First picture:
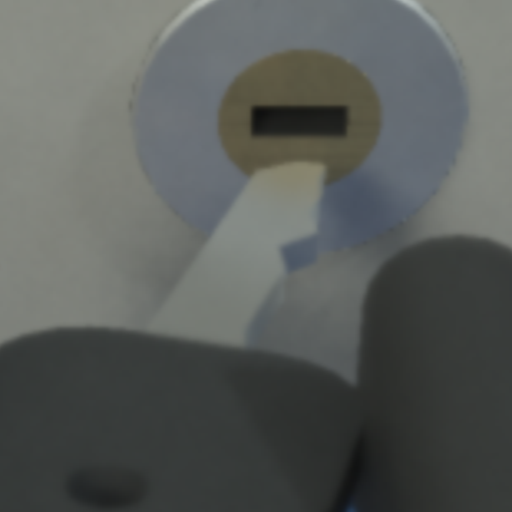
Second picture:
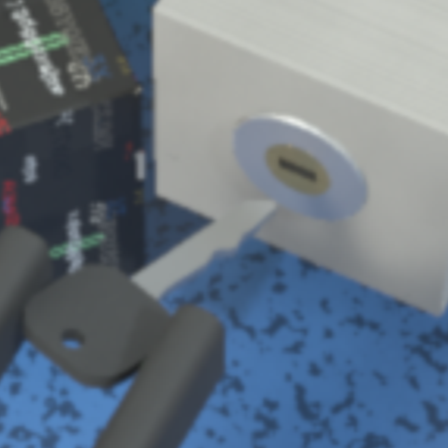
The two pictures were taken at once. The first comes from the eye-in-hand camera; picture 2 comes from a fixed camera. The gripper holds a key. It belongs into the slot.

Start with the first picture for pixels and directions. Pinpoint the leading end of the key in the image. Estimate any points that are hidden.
(310,177)
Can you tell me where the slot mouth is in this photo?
(299,121)
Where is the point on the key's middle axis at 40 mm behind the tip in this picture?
(158,430)
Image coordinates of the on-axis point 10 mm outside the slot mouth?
(309,191)
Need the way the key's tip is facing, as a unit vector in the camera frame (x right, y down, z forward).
[0.29, -0.28, 0.92]
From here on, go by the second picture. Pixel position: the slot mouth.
(297,169)
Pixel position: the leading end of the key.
(272,207)
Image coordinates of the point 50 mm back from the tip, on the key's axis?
(66,347)
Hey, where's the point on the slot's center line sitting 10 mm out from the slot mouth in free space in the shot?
(271,211)
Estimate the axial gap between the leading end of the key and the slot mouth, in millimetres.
10 mm
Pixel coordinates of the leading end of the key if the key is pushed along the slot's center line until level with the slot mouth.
(298,165)
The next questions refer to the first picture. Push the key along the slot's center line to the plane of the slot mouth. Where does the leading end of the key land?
(300,106)
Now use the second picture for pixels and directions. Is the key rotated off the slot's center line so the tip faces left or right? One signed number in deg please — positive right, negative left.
19
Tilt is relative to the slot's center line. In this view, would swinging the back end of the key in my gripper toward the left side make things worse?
Yes
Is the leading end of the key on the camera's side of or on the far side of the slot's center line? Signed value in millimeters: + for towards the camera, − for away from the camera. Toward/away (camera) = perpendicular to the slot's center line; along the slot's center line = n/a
1
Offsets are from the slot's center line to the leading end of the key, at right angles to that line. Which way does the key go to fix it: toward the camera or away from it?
Away from the camera, 1 mm.
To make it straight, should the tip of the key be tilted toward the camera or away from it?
The tip should be tilted 8° toward the camera.
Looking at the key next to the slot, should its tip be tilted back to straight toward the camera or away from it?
Its tip should be tilted back toward the camera.
